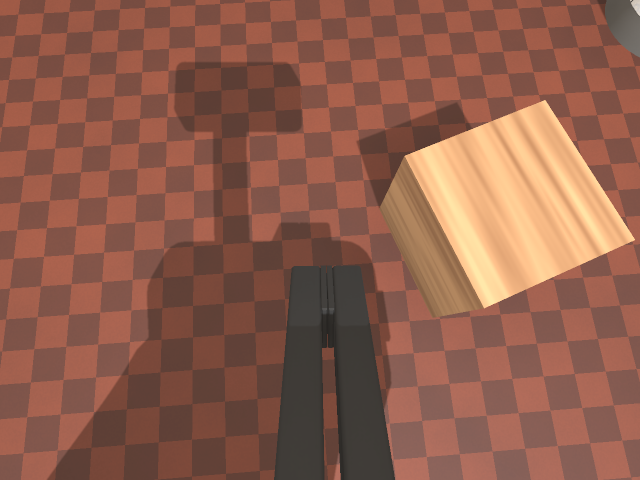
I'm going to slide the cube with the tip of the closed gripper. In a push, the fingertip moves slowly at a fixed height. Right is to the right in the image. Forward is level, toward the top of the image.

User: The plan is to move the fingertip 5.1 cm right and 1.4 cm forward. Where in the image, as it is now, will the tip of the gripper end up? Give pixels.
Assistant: [475, 242]

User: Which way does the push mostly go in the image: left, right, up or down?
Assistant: right

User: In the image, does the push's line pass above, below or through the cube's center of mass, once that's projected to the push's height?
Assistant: Below it

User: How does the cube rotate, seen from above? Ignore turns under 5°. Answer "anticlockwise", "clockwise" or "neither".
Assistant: anticlockwise

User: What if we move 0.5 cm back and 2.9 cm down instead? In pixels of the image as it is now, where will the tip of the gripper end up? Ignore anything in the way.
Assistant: [324, 305]

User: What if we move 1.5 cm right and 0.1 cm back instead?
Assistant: [372, 287]

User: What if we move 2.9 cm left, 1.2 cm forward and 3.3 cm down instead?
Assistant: [256, 266]

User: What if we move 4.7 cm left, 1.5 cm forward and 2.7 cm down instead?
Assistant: [209, 255]

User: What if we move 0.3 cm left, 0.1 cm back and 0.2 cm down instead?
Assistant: [315, 287]

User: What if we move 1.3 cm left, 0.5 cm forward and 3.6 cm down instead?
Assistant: [292, 283]
